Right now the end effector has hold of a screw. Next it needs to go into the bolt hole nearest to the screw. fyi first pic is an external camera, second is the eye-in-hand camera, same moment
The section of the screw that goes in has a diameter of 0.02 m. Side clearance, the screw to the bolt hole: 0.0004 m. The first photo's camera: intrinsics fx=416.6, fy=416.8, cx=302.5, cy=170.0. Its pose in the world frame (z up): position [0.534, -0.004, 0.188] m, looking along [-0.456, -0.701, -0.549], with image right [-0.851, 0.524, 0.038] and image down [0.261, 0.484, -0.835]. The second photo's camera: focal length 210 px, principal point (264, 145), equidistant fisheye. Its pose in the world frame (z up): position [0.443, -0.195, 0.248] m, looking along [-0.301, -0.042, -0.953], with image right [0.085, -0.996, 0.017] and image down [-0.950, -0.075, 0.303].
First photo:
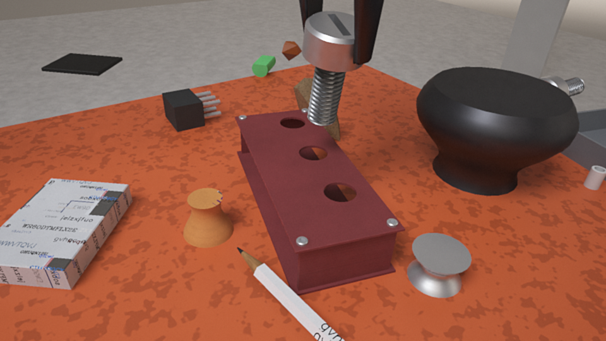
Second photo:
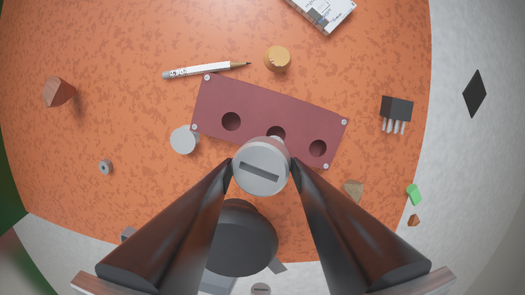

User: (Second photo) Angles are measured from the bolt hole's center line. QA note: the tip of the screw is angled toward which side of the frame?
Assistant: Right
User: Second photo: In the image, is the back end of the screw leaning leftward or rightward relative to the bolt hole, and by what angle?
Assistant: Leftward, 11°
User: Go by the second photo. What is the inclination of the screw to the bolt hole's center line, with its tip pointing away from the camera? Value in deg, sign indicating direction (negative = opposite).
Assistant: 6
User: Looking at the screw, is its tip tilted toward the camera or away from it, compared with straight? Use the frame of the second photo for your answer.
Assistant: away
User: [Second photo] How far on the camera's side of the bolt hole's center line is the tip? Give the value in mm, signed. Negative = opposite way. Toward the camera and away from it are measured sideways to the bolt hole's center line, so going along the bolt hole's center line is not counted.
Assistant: -1.5
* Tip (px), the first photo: (321, 118)
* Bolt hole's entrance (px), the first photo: (313, 152)
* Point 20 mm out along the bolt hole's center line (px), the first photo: (314, 127)
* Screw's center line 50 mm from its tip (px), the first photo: (334, 51)
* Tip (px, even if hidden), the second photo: (274, 145)
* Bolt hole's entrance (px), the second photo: (275, 135)
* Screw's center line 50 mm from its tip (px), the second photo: (263, 163)
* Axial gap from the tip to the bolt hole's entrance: 28.4 mm
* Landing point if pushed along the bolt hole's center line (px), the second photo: (272, 137)
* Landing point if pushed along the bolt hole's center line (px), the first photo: (318, 154)
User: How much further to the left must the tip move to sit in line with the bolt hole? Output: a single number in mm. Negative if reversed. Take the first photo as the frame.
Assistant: 4.0
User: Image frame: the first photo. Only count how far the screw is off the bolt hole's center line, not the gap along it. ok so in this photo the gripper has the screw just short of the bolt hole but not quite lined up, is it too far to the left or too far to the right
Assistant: too far to the right
